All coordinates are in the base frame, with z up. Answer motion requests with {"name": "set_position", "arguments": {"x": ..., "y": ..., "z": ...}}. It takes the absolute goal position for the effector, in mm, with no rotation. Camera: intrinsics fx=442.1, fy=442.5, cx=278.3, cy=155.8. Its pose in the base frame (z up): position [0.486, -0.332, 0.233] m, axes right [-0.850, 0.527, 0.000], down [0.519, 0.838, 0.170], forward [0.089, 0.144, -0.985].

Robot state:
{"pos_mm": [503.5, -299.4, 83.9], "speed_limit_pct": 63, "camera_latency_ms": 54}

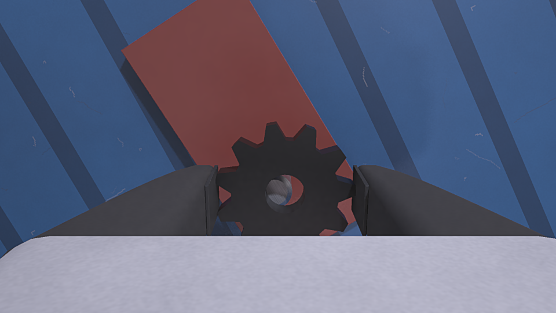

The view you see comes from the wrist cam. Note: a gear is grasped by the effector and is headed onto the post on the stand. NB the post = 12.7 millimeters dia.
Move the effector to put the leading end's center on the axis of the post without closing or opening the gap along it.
{"name": "set_position", "arguments": {"x": 507.6, "y": -299.7, "z": 83.9}}
